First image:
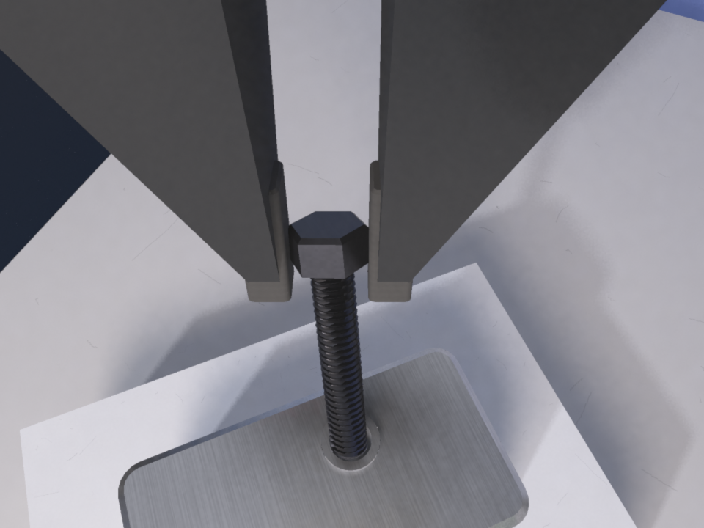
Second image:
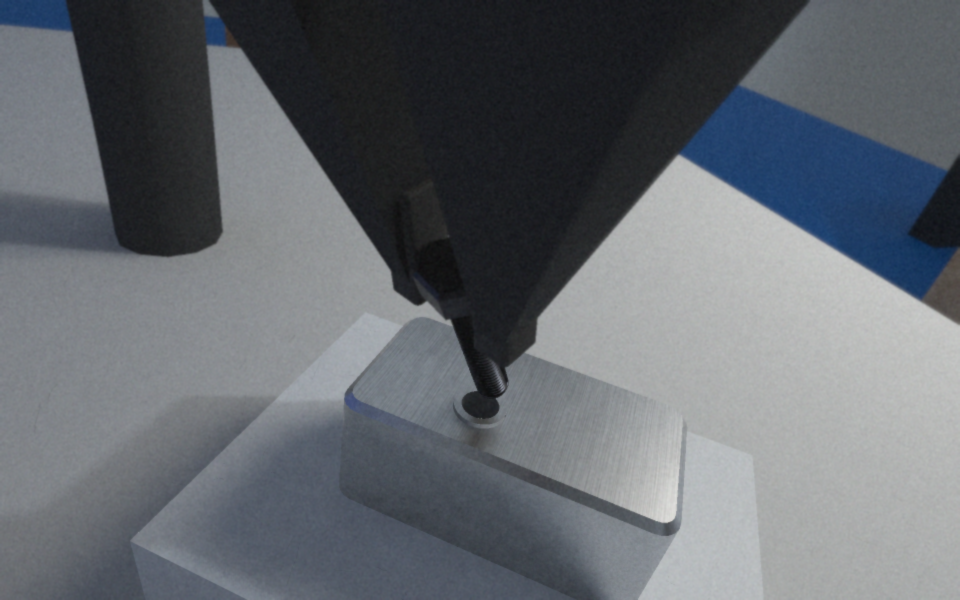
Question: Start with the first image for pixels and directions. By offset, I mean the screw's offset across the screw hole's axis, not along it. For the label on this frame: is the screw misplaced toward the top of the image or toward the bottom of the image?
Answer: Bottom
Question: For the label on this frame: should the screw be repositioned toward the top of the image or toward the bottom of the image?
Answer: Top
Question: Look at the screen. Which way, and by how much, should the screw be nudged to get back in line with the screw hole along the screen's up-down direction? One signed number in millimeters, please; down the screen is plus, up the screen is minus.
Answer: -2.7 mm
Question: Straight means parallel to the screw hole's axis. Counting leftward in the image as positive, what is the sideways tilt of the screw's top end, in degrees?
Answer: 4°
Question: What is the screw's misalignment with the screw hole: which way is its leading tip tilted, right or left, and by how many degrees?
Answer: Right, 4 degrees
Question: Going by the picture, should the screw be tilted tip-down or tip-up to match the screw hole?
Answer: tip-up
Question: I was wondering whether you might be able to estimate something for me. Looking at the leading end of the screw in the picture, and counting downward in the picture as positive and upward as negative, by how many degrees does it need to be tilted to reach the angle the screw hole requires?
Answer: -31°
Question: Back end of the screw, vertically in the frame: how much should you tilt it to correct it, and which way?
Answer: 31°, down
